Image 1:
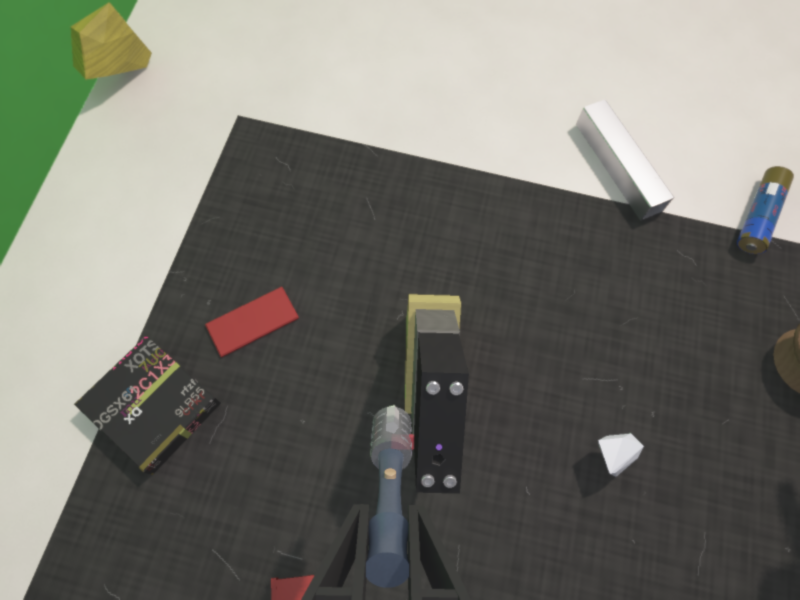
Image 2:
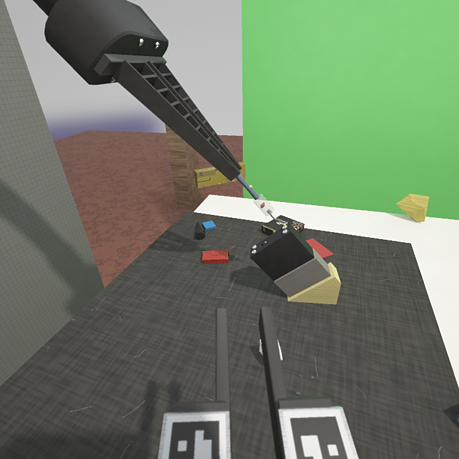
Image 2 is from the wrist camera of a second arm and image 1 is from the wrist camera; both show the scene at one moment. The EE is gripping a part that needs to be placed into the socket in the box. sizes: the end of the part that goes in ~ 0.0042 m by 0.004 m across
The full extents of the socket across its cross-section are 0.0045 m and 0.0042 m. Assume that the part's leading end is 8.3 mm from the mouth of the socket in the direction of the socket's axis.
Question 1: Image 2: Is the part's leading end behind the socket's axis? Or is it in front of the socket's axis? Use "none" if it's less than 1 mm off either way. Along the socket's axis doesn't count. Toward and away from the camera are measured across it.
behind
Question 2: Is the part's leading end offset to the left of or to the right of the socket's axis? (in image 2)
right
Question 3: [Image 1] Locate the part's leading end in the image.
[392, 410]
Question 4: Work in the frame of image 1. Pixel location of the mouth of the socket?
[438, 459]
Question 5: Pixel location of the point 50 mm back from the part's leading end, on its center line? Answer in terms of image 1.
[389, 506]
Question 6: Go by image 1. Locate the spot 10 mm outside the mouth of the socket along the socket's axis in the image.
[439, 476]
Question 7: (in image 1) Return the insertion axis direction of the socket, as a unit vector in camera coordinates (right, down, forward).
[0.00, -0.31, 0.95]
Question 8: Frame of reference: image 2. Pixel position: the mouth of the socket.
[261, 245]
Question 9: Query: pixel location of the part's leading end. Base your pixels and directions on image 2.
[275, 217]
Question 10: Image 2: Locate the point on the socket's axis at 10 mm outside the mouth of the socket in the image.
[254, 238]
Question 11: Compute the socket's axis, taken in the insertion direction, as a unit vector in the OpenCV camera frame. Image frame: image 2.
[0.67, 0.67, 0.31]
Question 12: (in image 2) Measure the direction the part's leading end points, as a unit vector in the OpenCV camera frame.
[0.67, 0.68, 0.30]
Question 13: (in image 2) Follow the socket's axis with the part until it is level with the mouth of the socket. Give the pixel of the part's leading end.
[280, 223]
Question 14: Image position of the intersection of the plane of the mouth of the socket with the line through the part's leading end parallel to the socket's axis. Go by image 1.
[392, 398]
